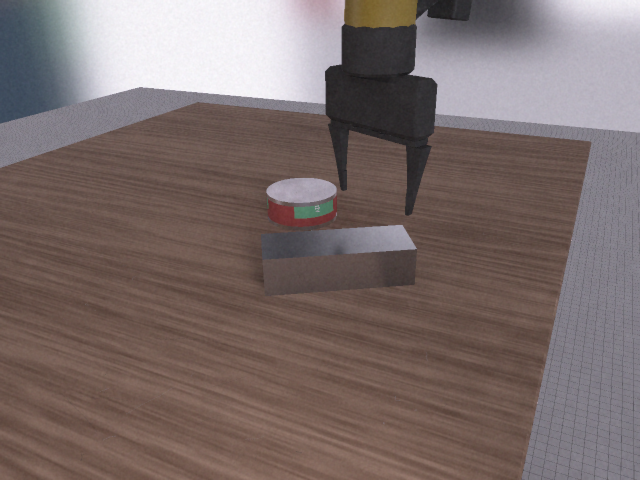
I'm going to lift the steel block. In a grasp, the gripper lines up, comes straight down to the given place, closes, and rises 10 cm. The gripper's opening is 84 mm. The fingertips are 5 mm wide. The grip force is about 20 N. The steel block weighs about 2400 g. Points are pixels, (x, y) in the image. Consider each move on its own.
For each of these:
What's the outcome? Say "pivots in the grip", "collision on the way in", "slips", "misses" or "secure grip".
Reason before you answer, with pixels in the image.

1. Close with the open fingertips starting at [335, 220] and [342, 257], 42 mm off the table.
Way in: clear.
Between the pads: nothing. They close 3 mm short of it.
Answer: misses

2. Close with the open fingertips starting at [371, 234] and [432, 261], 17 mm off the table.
Way in: clear.
The fingers overlap it by 22 mm from their tips.
They meet a corner or a slope.
That's too steep for friction to hold.
Answer: slips
